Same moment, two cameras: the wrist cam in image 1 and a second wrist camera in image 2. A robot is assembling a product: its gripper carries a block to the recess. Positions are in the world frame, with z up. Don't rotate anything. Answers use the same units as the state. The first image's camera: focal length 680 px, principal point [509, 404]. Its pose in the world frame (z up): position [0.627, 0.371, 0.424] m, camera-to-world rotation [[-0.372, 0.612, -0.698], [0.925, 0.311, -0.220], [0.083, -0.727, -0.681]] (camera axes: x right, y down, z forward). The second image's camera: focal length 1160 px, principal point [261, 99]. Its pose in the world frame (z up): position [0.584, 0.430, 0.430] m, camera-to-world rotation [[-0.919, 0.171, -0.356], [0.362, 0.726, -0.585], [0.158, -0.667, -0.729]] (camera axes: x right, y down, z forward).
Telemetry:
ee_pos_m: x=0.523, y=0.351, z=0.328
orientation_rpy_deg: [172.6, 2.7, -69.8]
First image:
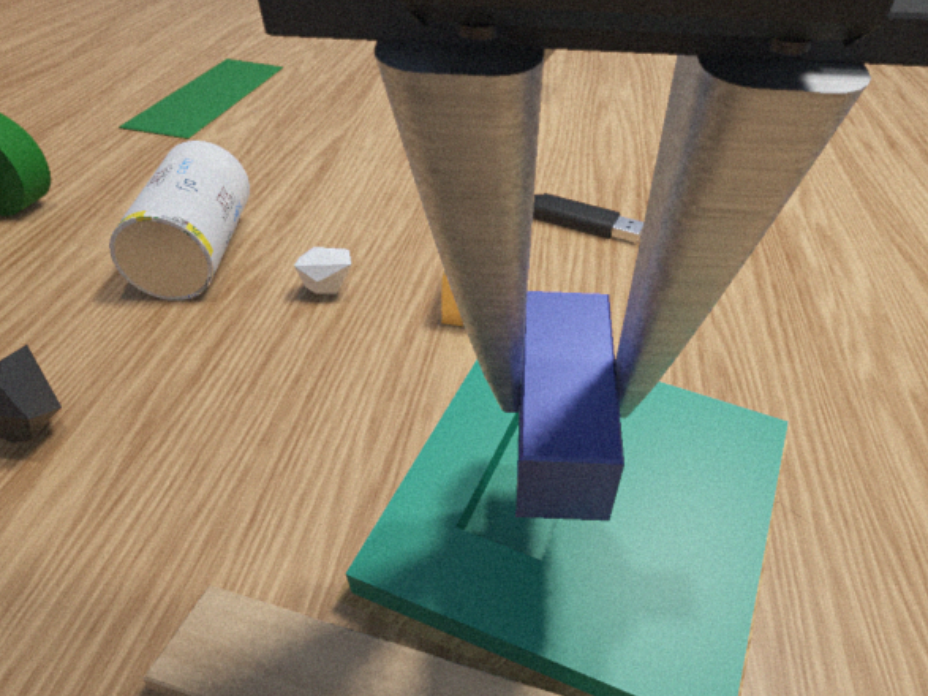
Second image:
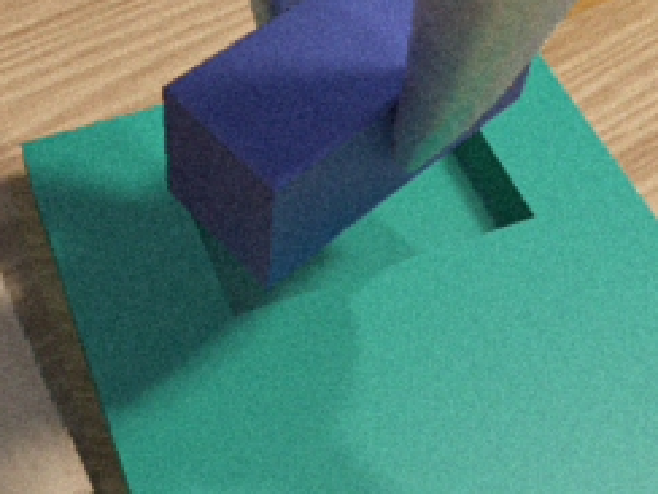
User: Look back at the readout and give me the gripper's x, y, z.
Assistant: x=0.523, y=0.351, z=0.328
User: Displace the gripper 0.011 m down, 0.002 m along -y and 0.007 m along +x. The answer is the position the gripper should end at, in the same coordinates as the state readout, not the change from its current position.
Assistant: x=0.530, y=0.349, z=0.317
